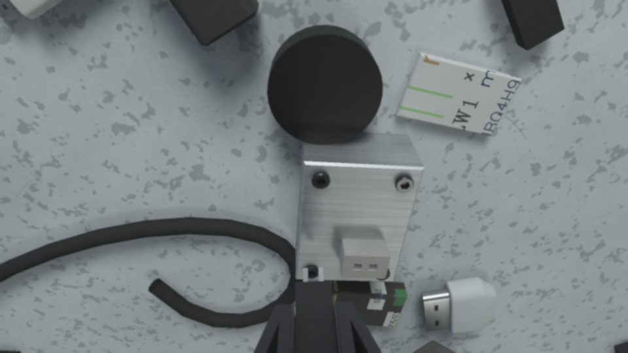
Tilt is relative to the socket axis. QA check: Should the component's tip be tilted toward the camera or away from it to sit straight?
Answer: The tip should be tilted 3° away from the camera.

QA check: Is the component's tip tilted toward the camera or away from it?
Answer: The tip is tilted 3° toward the camera.

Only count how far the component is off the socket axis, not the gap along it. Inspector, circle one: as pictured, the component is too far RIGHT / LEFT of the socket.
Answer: Left
